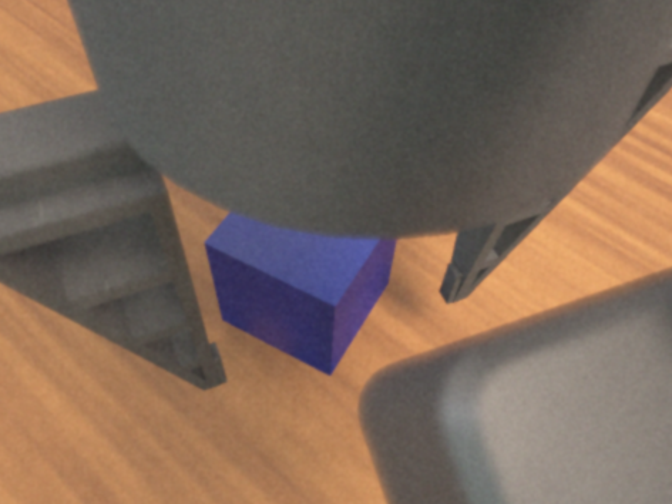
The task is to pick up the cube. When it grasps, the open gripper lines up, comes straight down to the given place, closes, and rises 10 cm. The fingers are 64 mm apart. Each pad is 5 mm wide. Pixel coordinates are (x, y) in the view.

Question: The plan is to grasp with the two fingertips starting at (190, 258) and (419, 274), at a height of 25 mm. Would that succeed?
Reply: Yes.
